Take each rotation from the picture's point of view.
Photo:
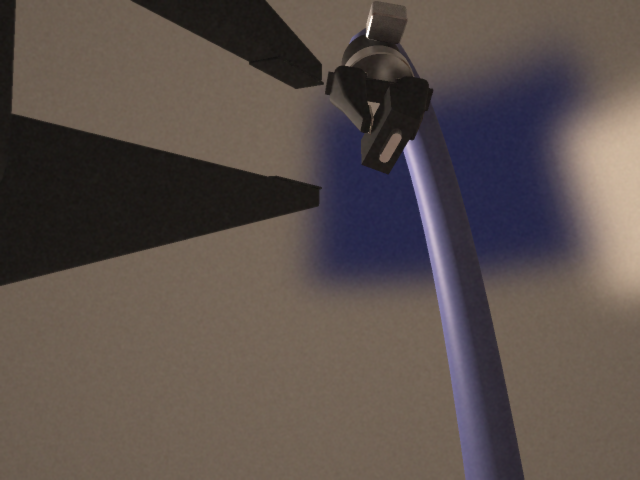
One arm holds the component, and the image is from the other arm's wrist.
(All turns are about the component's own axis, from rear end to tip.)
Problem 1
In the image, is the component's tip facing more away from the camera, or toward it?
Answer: Toward
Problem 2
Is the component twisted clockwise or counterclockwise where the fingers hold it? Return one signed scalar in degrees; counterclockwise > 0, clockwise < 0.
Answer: -12
